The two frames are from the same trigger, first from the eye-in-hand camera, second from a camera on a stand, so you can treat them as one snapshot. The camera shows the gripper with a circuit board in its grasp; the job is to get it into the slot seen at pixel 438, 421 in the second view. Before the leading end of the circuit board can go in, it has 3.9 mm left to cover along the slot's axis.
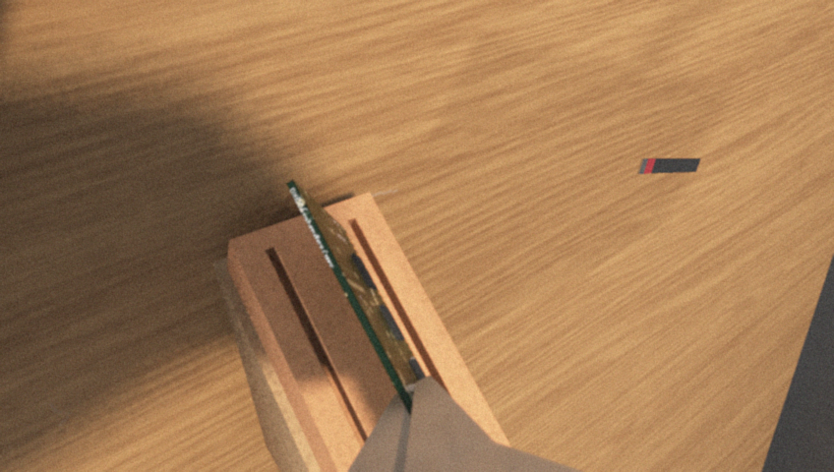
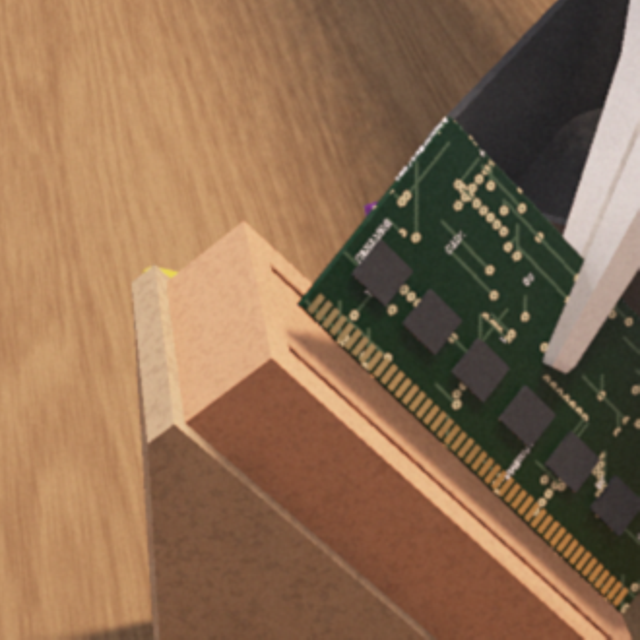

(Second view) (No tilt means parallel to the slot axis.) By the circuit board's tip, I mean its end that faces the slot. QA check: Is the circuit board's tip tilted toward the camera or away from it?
The tip is tilted 24° toward the camera.

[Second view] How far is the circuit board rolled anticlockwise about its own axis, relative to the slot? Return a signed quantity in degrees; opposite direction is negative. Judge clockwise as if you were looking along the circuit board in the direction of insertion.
1

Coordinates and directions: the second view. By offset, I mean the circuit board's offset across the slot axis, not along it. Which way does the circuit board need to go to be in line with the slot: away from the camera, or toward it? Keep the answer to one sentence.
It needs to go away from the camera.

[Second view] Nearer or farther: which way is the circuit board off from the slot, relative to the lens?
Nearer

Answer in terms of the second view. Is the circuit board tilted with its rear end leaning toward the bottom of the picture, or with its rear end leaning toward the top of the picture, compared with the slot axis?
Up

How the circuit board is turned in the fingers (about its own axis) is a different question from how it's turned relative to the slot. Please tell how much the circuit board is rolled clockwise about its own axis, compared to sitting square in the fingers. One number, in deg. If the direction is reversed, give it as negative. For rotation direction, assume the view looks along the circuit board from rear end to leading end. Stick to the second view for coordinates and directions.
-1

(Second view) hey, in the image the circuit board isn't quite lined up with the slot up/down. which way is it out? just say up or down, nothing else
down

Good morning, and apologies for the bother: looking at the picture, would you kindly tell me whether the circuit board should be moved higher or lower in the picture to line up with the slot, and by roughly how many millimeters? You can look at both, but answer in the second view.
Higher, by 9.5 mm
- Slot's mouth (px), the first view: (352, 416)
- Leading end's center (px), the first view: (429, 387)
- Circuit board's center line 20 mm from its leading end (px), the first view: (418, 390)
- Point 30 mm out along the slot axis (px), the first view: (385, 392)
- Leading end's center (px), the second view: (467, 467)
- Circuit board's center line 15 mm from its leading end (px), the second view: (518, 401)
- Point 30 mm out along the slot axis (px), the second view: (570, 329)
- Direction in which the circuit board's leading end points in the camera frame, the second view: [-0.63, 0.76, -0.12]
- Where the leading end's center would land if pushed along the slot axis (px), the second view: (449, 479)
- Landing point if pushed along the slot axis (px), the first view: (423, 390)

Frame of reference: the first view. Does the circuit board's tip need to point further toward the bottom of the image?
Yes

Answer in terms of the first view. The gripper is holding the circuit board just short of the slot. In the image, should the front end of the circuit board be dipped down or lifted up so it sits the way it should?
down

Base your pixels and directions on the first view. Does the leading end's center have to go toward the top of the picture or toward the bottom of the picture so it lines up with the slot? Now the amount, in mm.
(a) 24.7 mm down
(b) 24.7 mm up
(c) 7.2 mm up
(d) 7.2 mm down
d

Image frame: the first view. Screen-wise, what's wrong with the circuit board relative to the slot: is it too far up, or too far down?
It's too far up on the screen.
